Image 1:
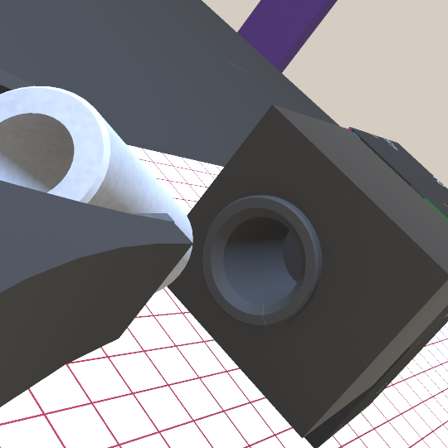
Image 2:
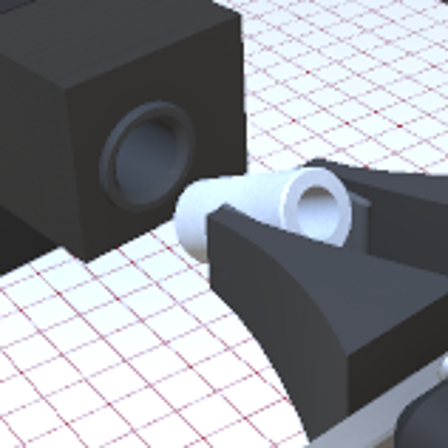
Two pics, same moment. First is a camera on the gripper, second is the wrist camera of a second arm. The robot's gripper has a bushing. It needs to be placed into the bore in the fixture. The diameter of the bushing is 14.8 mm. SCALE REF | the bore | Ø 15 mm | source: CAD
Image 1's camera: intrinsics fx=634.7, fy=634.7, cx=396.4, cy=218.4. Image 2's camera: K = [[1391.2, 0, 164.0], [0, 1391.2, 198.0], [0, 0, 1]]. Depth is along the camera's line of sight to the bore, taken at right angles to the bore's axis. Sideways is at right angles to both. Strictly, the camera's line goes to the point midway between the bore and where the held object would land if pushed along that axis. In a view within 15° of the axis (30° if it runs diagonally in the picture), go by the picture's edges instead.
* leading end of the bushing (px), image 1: (137, 243)
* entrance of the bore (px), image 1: (257, 261)
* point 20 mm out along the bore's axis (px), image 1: (181, 272)
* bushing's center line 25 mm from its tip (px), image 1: (48, 174)
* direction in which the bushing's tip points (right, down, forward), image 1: [-0.04, 0.31, 0.95]
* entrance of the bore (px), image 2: (152, 160)
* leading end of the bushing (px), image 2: (209, 221)
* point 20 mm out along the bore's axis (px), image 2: (222, 200)
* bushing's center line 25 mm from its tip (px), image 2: (300, 214)
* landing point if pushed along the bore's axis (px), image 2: (127, 172)
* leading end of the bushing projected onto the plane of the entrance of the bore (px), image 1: (233, 237)
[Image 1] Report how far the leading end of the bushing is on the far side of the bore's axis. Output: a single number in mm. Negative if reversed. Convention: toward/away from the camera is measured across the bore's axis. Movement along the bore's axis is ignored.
4.0
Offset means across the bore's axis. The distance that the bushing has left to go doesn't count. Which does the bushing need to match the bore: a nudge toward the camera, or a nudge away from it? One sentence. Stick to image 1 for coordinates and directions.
It needs a nudge toward the camera.
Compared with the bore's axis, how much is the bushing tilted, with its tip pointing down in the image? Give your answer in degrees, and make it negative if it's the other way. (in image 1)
16
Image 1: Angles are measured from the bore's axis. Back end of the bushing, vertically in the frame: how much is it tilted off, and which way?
16°, up
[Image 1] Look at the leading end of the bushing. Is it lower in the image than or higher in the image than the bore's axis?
higher
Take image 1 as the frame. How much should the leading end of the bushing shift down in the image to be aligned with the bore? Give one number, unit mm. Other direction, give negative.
4.5
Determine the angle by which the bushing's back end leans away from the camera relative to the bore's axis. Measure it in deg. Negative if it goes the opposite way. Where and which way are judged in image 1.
-23
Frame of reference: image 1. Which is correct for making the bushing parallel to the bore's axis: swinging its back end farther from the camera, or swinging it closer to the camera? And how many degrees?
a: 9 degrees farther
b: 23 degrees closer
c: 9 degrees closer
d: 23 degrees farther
d
